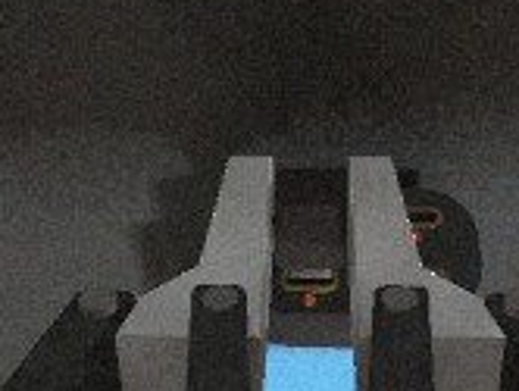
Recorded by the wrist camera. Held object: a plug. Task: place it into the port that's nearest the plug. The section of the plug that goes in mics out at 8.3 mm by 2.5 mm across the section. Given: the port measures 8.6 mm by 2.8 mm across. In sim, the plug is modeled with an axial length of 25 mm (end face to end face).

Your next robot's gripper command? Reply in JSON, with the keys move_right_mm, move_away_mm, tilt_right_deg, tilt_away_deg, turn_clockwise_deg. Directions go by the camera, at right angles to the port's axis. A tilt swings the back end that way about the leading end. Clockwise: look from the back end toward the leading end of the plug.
{"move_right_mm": 0.0, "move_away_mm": 0.0, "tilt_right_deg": 0, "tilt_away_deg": 0, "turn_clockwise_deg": 0}
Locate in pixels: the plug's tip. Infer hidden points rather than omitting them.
[309, 273]
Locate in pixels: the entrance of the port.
[309, 279]
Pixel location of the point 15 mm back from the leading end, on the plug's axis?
[310, 223]
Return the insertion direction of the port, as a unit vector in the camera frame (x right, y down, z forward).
[0.01, 0.67, 0.75]
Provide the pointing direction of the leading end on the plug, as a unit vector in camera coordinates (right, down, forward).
[0.01, 0.67, 0.74]
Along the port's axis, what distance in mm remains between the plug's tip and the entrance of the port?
2 mm
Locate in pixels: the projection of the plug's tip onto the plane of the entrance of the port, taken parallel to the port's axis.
[309, 279]
